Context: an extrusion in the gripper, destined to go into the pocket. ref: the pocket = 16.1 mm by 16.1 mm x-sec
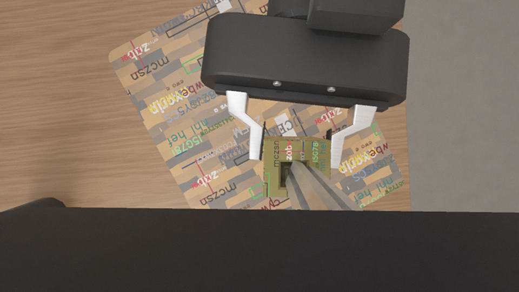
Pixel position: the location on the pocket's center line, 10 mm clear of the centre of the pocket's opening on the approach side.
(295, 178)
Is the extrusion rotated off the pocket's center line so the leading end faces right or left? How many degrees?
Right, 1°
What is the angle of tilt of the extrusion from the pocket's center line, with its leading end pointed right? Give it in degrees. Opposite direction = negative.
1
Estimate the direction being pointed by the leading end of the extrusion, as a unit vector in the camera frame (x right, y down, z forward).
[0.04, -0.08, 1.00]
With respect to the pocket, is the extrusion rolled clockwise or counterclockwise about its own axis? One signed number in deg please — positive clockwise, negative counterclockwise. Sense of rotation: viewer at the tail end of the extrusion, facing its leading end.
19
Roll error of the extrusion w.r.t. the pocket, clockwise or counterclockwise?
Clockwise
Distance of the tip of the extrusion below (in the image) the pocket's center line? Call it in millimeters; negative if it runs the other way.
0
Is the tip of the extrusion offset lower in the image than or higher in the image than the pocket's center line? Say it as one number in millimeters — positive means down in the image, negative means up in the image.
0
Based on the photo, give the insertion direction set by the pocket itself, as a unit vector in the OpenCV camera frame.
[0.02, -0.07, 1.00]
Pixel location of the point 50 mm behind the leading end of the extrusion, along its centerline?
(315, 197)
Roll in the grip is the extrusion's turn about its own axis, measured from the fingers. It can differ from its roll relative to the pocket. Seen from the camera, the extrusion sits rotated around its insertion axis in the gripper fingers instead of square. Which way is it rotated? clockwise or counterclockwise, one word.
clockwise
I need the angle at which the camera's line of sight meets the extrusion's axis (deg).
13°
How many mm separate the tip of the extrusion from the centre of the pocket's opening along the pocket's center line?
Can't tell exactly from nearly end-on: roughly 0 to 10 mm. A look from the side would settle it.
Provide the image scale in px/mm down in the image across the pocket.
1.6
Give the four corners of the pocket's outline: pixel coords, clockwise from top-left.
(280, 162), (307, 162), (306, 188), (280, 187)
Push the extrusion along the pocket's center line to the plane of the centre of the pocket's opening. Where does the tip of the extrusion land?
(300, 175)
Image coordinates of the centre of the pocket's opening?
(293, 175)
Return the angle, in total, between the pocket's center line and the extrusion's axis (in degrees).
1°
